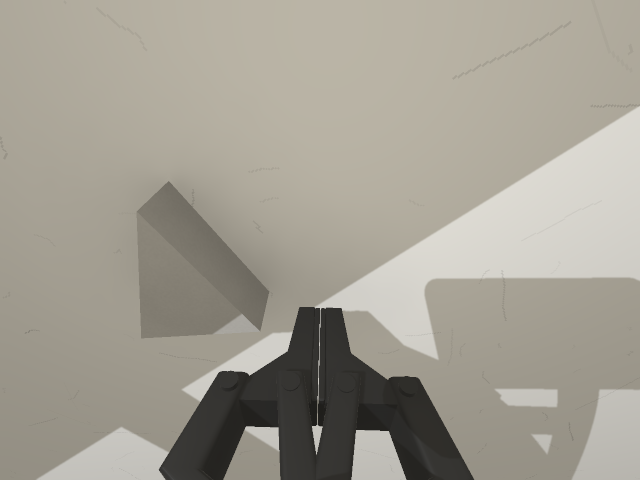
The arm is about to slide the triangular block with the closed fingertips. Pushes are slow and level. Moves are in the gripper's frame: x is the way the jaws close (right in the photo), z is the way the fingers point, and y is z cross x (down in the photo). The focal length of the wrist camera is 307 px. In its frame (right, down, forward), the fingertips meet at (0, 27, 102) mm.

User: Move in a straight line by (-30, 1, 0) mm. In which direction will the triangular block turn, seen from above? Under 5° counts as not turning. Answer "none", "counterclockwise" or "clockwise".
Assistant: clockwise

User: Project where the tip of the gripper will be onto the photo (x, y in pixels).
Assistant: (231, 320)

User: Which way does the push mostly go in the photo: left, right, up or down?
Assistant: left

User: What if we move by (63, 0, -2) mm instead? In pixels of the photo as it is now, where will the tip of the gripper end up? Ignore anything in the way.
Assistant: (511, 332)
